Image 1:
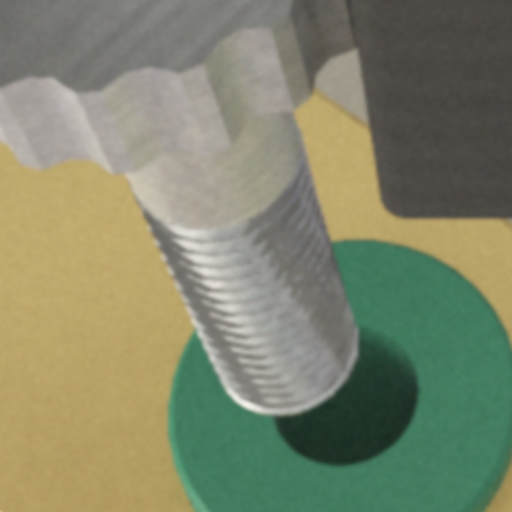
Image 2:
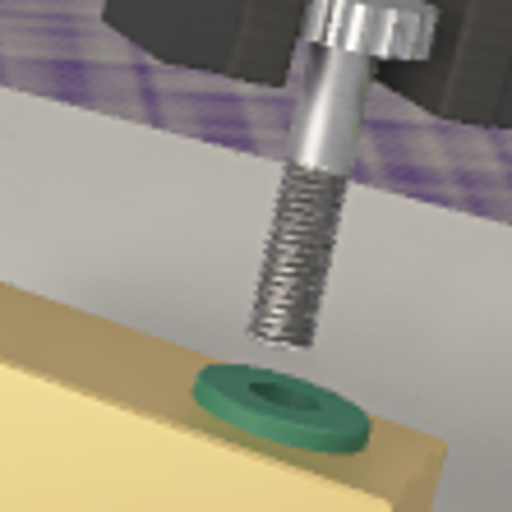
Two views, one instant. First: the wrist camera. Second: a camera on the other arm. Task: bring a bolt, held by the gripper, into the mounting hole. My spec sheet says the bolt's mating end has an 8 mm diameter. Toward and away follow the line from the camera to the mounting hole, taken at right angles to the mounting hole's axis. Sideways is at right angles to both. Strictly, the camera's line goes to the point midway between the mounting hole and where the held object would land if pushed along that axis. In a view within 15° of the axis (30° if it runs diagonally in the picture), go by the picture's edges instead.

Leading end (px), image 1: [287, 350]
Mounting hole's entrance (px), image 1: [344, 394]
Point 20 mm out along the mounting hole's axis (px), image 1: [309, 240]
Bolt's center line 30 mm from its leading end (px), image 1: [178, 53]
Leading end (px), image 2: [279, 340]
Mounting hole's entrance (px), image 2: [284, 396]
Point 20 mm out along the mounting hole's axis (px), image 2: [327, 236]
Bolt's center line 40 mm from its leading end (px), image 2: [352, 12]
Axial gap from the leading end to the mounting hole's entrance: 6.6 mm
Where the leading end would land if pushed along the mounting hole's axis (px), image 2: [264, 393]
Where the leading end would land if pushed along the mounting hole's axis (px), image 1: [300, 395]

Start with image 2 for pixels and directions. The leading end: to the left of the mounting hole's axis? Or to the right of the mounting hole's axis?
Left

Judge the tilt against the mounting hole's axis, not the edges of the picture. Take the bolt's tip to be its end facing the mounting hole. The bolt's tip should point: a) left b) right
a

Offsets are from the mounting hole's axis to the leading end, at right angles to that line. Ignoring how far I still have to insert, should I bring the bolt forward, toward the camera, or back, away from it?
I should bring it back.
